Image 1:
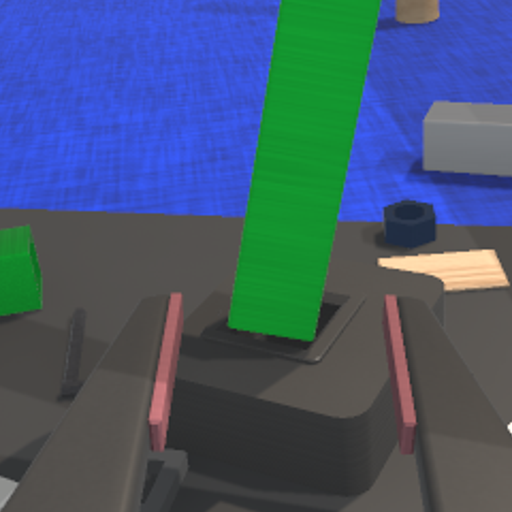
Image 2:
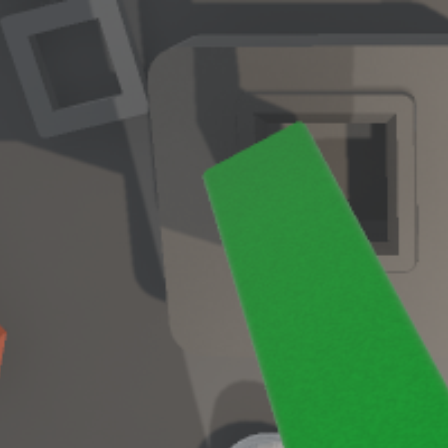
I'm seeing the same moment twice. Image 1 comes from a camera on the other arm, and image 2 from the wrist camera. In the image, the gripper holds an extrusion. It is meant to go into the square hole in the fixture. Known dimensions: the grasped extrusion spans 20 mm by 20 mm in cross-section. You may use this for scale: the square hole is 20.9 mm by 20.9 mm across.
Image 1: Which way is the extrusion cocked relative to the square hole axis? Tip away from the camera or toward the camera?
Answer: toward
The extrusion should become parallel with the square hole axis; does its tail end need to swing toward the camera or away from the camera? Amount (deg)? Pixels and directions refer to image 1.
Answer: toward, 9°
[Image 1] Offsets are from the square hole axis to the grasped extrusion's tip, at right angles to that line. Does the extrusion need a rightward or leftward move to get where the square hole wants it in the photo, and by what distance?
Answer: Rightward, 3.2 mm
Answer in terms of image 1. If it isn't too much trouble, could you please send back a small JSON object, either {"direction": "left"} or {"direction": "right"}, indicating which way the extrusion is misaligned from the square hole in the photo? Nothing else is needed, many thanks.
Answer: {"direction": "left"}
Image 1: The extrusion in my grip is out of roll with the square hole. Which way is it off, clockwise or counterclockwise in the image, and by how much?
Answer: Counterclockwise, by 24°.
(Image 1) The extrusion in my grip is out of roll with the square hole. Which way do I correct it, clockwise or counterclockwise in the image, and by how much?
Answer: Clockwise, by 24°.
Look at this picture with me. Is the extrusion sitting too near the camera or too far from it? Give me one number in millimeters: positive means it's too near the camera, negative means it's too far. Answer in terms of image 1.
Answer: +7.8 mm
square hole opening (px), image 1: (284,312)
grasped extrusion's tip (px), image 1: (271,317)
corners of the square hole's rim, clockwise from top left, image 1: (265,284), (340,298), (305,344), (227,327)
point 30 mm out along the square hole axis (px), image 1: (274,203)
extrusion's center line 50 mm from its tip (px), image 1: (309,109)
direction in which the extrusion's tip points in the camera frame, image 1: [-0.16, 0.92, 0.35]
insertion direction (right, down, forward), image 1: [0.09, 0.86, 0.51]
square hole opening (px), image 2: (327,185)
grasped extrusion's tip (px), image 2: (278,196)
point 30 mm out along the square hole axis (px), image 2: (309,223)
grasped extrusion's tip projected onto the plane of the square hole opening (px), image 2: (281,191)
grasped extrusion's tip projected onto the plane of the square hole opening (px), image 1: (273,331)
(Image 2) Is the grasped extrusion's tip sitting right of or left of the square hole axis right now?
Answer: left
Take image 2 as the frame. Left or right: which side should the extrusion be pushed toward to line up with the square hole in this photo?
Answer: right
